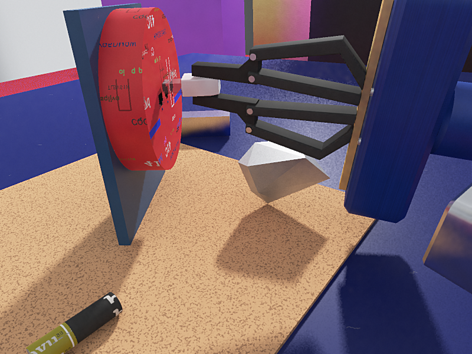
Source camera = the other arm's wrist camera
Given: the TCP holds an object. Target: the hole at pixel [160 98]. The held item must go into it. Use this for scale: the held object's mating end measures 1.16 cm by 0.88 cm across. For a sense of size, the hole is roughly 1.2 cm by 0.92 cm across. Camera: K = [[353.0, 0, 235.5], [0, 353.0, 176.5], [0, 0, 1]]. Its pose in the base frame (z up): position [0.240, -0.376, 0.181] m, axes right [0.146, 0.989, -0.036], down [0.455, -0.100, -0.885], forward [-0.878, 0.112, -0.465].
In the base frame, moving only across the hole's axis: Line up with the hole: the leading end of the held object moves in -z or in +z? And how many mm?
-z, 7.4 mm
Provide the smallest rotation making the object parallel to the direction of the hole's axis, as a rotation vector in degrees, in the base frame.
[-1, 0, 0]
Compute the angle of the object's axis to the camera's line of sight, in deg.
76 deg
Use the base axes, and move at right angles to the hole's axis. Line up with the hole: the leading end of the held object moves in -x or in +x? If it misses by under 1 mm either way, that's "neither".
+x
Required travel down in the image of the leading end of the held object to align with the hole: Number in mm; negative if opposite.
9.0
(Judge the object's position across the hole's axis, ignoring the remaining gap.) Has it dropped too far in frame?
No
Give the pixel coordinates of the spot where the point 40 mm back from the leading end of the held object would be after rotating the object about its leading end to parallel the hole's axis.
(215, 84)
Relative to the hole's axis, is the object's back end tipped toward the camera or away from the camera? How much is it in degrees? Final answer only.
0 deg
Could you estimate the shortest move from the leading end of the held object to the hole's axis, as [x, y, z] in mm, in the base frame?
[7.3, -1.4, -7.4]
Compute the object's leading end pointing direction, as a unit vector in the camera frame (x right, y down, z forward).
[-1.00, 0.03, 0.06]
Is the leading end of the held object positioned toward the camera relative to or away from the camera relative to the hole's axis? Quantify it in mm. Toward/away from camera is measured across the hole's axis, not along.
Can't tell exactly from this view: probably between 2.0 mm toward and 11.0 mm away. A closer look or another angle would help.
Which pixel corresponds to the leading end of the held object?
(163, 85)
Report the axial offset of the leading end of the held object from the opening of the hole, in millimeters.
1.8 mm
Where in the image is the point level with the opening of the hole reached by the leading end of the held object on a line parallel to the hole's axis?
(161, 85)
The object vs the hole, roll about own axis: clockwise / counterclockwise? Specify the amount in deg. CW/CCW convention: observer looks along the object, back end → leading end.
Hard to tell from this view: somewhere between 8 deg clockwise and 22 deg counterclockwise. I'd look again from closer, or from another side.
